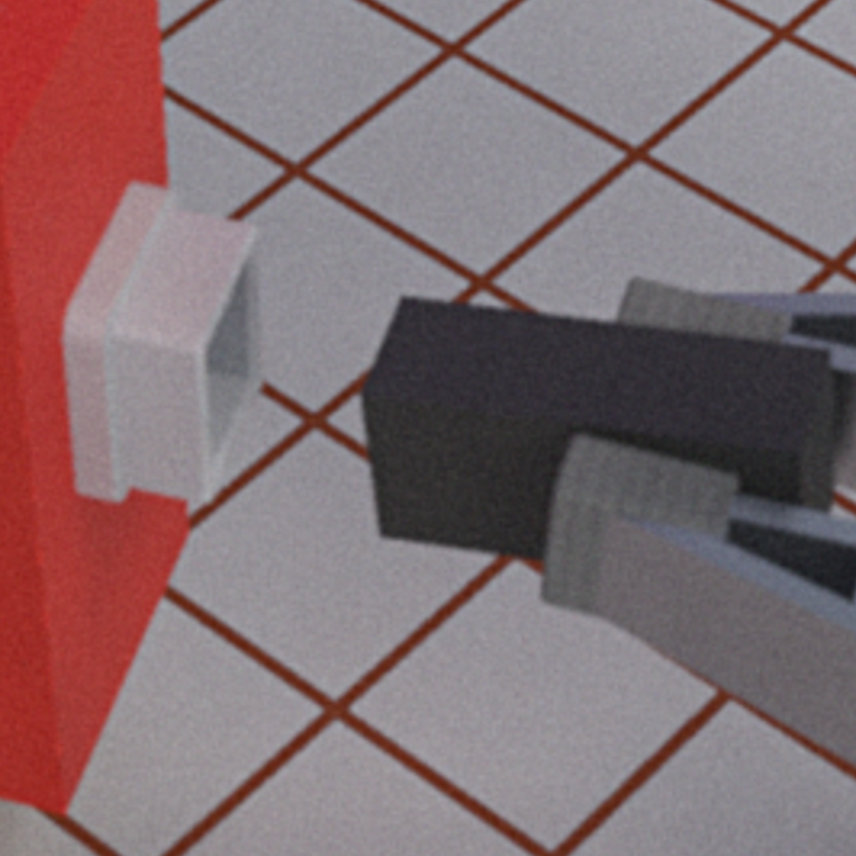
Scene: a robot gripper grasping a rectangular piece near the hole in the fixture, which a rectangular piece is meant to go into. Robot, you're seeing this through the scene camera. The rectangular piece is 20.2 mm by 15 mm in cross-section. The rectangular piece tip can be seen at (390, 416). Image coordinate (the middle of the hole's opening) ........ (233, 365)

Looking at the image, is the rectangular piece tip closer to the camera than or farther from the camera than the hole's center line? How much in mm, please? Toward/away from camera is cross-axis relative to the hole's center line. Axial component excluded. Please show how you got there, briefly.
Tip at (390, 416), hole at (233, 365)
Gap along the axis ≈ 24.4 mm
Pushed straight in, it lands at (164, 367)
Its miss has a component of 67.2 px closer to the camera
Scale that way ≈ 2.28 px/mm
Offset = 67.2 / 2.28 = 29.5 mm
Answer: closer, 29.5 mm
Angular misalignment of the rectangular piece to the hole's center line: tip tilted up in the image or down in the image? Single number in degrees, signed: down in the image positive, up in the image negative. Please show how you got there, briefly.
Tip at (390, 416)
30 mm back along its center line: (678, 456)
If it were straight, that would be at (678, 479)
The difference has a component of 23.0 px up in the image
At about 10.04 px/mm, that's 23.0 / 10.04 = 2.3 mm
Its back end leans asin(2.3 / 30) = 4° that way, so its tip points down in the image
Answer: 4
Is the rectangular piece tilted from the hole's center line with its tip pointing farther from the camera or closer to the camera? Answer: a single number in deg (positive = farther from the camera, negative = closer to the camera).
4
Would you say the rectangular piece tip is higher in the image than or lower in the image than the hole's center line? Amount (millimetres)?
lower, 1.7 mm
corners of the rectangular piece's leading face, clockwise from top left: (401, 294), (419, 437), (379, 537), (359, 394)
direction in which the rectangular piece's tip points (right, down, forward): [-0.94, -0.11, 0.32]
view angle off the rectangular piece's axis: 74 deg
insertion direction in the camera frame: [-0.95, -0.19, 0.25]
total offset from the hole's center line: 29.5 mm
